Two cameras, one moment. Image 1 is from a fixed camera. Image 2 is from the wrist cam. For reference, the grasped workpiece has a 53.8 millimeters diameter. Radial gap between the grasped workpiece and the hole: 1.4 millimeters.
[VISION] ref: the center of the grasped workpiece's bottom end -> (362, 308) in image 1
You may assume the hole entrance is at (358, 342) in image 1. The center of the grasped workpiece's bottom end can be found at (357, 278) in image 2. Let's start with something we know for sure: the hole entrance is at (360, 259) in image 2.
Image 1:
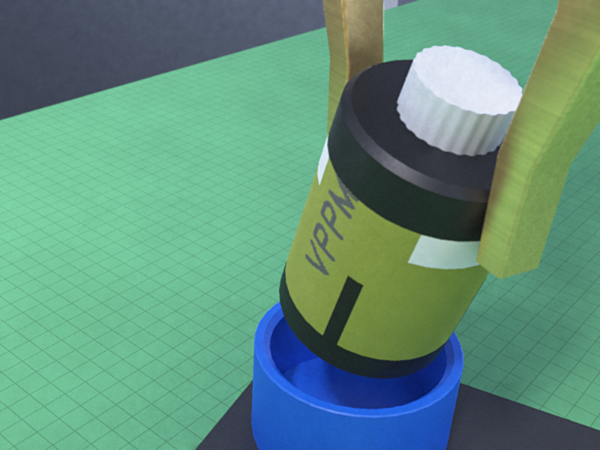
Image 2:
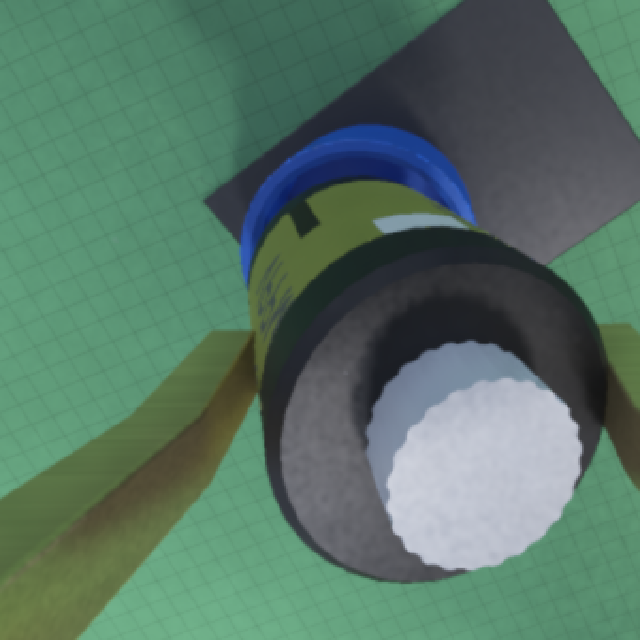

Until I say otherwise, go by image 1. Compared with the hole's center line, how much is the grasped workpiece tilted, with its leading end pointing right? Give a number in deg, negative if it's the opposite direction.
-12

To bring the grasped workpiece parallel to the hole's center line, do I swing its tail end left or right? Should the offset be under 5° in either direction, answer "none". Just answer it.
left

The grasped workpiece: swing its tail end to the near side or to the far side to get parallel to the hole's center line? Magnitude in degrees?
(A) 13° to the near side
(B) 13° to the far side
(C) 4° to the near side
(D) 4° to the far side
B

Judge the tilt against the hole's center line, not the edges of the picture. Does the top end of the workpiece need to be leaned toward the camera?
No
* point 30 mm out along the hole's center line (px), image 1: (367, 263)
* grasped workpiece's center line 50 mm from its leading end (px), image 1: (416, 191)
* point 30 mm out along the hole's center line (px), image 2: (346, 301)
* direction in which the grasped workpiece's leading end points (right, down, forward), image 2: [-0.31, -0.19, 0.93]
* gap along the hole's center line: 14.0 mm
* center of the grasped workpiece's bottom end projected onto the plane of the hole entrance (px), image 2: (363, 261)
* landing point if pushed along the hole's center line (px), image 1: (358, 344)

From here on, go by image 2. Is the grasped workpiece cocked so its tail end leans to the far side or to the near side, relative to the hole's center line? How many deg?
near side, 8°

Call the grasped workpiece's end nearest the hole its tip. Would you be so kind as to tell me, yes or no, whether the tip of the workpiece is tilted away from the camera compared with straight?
Yes
